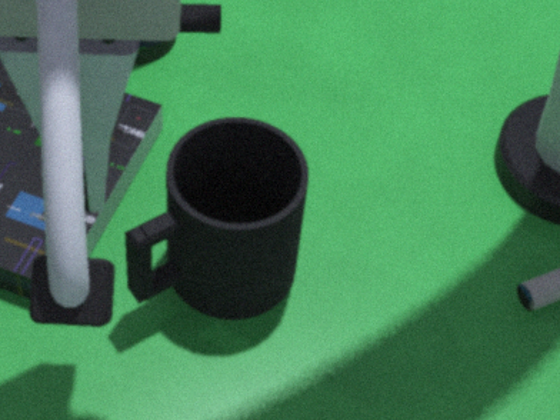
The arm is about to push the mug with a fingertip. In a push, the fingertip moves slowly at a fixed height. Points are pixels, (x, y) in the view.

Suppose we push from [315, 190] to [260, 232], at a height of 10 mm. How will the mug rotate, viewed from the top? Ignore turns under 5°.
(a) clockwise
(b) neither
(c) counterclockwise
b
